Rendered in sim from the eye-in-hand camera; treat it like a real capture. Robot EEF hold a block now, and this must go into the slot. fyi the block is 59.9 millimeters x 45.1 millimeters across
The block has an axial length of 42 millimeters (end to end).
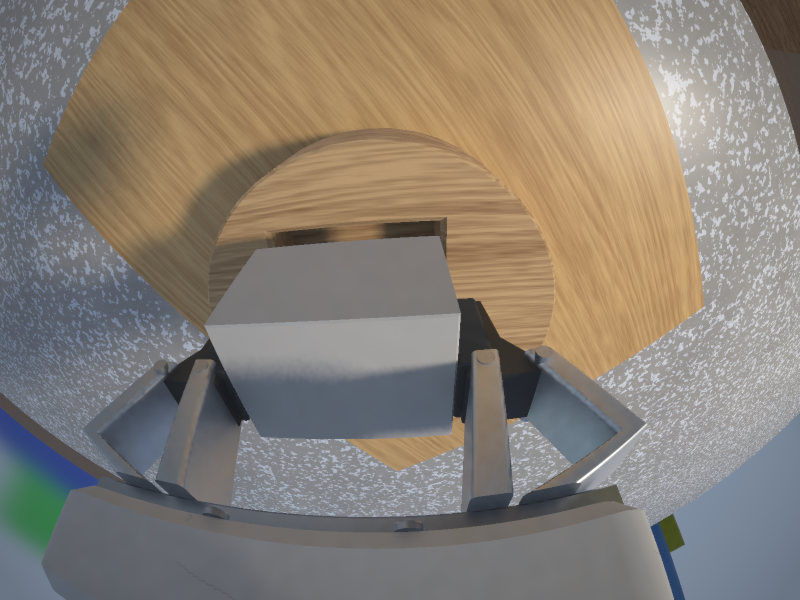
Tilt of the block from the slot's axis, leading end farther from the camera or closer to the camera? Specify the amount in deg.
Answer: 0°
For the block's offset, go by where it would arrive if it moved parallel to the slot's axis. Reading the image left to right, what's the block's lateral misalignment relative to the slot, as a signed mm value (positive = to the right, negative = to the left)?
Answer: -1.8 mm
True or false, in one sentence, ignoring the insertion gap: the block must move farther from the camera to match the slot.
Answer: True, it must move farther from the camera.
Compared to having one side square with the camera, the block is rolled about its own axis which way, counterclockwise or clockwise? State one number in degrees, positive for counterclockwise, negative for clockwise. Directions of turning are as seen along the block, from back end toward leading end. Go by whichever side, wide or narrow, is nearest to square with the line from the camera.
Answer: 15
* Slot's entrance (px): [360, 284]
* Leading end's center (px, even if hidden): [352, 300]
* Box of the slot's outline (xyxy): [270, 222, 441, 335]
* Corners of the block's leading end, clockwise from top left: [258, 250], [437, 236], [436, 343], [287, 349]
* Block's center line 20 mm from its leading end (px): [346, 337]
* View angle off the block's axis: 35°
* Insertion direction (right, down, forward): [-0.02, -0.56, 0.83]
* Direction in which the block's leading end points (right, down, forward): [-0.02, -0.56, 0.83]
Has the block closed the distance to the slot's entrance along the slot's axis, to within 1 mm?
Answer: No
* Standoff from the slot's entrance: 12.9 mm
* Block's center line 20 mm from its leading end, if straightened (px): [346, 336]
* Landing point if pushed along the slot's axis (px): [355, 280]
